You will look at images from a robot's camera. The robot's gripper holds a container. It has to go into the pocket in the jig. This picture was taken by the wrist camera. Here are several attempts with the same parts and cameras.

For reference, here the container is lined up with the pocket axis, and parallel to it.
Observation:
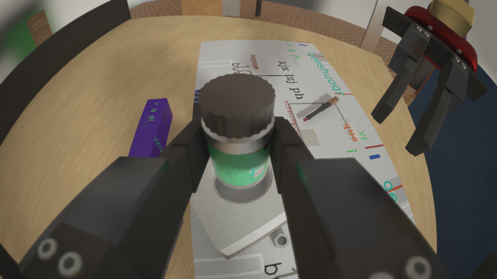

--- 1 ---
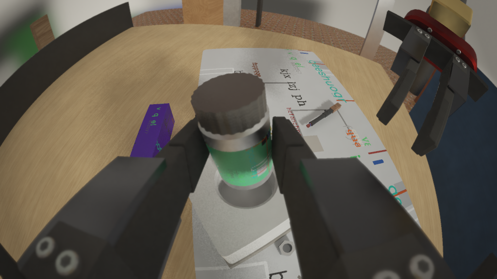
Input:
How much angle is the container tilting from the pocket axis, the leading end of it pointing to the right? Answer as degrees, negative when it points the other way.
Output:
8
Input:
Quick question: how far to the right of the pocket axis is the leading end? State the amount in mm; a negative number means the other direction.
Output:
0
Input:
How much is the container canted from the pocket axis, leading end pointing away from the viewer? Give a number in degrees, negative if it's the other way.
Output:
0
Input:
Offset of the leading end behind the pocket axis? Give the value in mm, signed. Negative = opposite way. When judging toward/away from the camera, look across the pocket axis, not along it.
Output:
3
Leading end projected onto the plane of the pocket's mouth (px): [246, 175]
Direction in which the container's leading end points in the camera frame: [0.13, 0.69, 0.71]
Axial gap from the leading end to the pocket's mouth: 10 mm

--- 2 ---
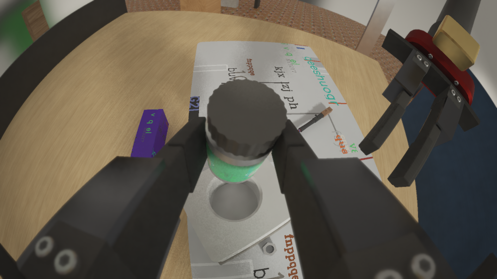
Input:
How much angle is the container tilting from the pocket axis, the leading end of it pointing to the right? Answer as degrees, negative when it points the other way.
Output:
-7
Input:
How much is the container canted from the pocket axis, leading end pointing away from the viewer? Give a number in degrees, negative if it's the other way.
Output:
11
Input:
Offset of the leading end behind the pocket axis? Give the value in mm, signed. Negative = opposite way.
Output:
15
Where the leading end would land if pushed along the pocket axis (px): [233, 178]
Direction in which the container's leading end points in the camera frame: [-0.18, 0.45, 0.88]
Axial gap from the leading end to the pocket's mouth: 30 mm

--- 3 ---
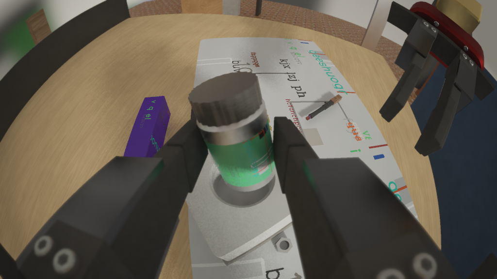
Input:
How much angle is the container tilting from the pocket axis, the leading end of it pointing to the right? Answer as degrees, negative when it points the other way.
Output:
12
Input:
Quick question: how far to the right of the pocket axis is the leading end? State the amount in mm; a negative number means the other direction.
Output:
5
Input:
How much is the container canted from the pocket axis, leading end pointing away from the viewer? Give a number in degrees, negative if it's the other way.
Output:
-11
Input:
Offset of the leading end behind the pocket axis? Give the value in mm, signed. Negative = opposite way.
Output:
1
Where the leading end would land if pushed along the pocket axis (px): [249, 175]
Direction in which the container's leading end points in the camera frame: [0.22, 0.76, 0.61]
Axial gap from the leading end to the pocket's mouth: 6 mm

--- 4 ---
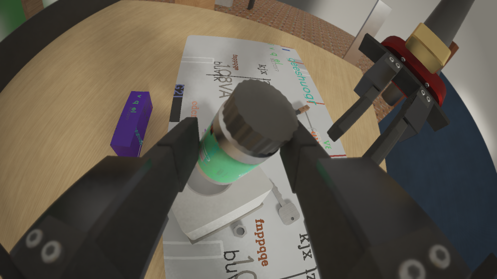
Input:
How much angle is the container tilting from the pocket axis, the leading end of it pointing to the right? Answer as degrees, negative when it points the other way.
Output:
-18
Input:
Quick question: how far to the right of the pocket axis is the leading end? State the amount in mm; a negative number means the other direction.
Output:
8
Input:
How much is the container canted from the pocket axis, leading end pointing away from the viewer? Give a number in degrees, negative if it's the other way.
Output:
7
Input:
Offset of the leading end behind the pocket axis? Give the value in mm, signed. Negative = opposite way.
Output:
-8
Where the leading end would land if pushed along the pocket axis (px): [217, 179]
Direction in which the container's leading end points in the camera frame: [-0.48, 0.47, 0.74]
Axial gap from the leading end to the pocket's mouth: 31 mm

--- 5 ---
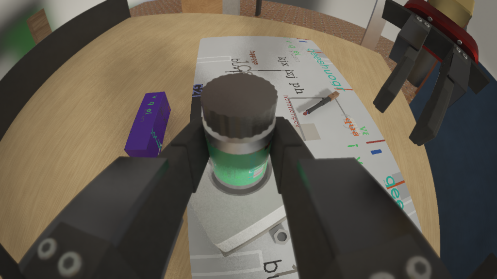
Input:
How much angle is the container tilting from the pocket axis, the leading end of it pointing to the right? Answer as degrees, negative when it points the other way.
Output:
-2
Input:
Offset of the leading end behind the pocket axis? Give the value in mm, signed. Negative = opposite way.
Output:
-2
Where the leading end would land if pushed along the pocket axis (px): [239, 168]
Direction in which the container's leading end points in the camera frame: [-0.04, 0.65, 0.76]
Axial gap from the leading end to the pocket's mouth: 3 mm

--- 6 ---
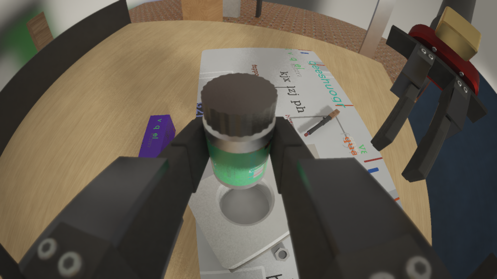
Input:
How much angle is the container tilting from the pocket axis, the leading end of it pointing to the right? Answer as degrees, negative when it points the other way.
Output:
-2
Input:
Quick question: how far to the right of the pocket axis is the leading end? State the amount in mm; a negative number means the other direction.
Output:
-3
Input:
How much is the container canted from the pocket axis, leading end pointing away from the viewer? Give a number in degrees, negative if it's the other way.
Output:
-1
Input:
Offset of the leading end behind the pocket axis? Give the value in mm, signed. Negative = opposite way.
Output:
11
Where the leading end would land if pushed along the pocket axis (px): [240, 185]
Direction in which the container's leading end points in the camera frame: [-0.04, 0.67, 0.74]
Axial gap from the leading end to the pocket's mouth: 27 mm

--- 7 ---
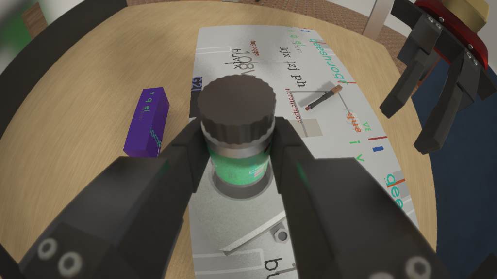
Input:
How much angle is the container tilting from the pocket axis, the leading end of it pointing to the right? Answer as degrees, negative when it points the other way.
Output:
0
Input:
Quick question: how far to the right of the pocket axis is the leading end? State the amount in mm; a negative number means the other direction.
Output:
0
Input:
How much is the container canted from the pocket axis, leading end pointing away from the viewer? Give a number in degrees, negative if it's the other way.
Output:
0
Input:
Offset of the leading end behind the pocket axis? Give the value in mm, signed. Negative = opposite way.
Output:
3
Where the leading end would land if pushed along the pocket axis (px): [240, 165]
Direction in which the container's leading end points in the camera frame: [0.00, 0.59, 0.81]
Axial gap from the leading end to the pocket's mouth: 2 mm
